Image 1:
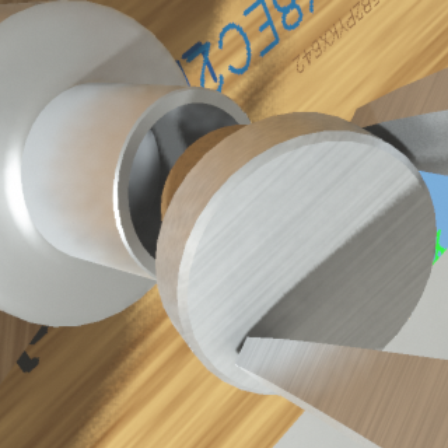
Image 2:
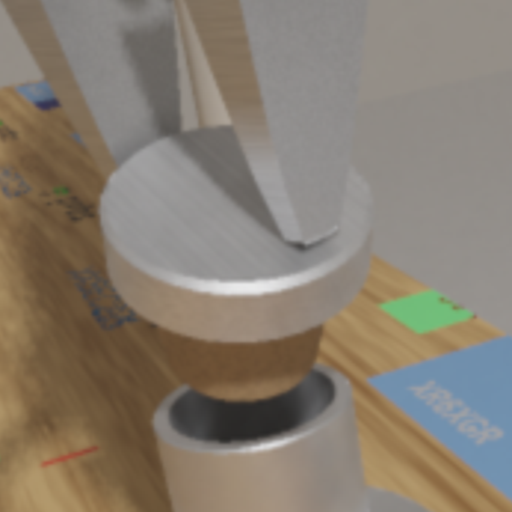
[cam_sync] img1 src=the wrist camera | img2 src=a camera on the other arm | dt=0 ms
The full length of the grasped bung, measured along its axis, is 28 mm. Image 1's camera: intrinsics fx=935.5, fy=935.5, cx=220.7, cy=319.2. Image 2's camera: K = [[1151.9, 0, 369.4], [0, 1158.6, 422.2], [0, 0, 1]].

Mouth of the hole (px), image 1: (196, 188)
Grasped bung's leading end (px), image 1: (233, 199)
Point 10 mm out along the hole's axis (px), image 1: (237, 195)
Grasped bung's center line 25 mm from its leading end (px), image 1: (305, 264)
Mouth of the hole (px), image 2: (252, 401)
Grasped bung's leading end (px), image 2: (242, 345)
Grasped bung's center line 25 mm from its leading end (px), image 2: (238, 216)
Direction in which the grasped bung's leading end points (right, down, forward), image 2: [-0.06, 0.68, 0.73]
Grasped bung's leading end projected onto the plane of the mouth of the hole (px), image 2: (253, 404)
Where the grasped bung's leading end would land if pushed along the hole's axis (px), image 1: (191, 192)

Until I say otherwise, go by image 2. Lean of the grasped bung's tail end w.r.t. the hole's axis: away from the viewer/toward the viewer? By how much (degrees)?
Toward, 22°

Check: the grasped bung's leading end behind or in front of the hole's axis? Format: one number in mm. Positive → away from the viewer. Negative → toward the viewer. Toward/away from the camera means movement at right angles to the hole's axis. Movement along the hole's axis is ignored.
-1.2

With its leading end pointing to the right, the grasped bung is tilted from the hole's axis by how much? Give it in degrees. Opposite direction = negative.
-7

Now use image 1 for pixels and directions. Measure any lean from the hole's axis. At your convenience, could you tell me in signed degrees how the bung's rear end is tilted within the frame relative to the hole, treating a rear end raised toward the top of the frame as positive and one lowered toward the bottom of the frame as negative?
-16°

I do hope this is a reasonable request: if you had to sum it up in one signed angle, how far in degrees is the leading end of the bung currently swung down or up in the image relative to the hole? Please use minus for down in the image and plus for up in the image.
+16°
